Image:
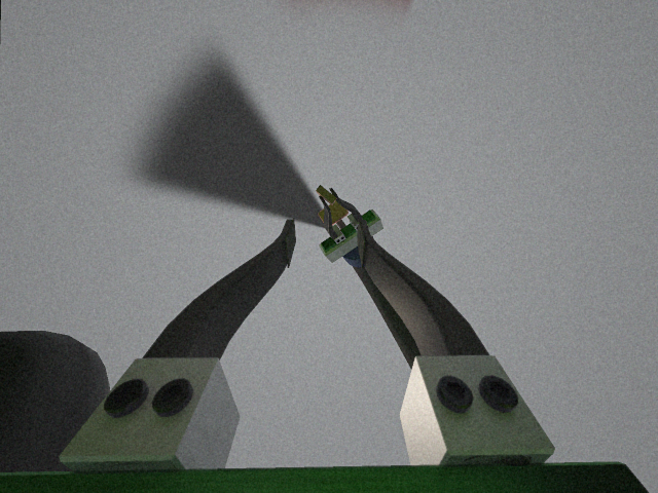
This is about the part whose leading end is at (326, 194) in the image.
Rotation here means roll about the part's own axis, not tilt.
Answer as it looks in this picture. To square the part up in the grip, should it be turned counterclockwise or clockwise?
clockwise
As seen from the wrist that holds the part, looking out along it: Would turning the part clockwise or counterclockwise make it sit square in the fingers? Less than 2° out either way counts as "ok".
counterclockwise
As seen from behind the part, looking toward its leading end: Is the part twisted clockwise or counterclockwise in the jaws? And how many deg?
clockwise, 17°
